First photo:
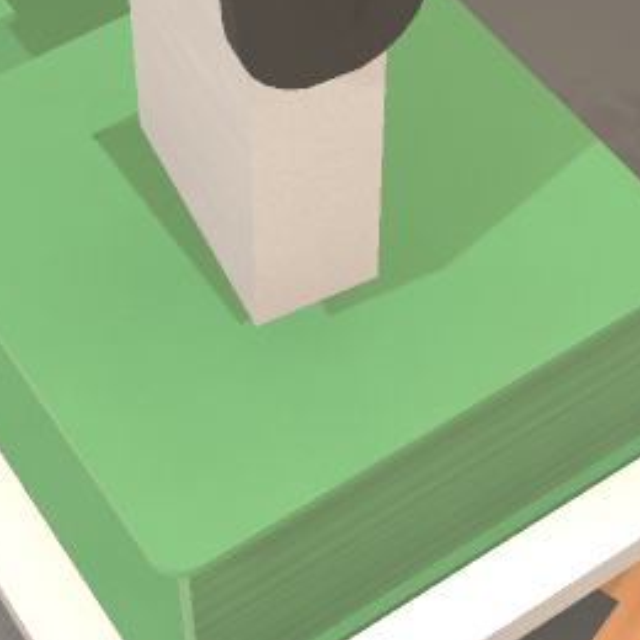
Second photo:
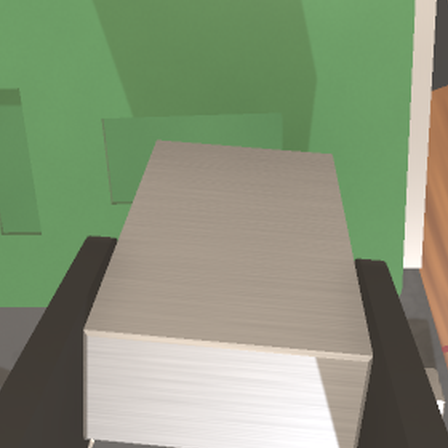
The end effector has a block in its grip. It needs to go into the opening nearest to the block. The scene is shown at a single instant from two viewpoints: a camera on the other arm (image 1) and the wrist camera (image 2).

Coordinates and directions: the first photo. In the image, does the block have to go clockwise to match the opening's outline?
No.
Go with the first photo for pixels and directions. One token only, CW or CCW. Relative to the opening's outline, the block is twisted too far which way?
CW
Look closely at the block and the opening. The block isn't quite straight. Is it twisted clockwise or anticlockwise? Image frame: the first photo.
clockwise
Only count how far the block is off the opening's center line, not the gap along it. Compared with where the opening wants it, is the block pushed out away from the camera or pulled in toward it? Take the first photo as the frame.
Pulled in
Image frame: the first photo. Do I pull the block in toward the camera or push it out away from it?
Push it out away from the camera, 10.2 mm.
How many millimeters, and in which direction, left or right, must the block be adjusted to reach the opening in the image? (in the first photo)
3.7 mm, left
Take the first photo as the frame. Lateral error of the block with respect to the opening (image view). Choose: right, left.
Right
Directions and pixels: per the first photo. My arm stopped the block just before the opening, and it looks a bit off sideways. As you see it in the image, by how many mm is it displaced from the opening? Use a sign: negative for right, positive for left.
-3.7 mm
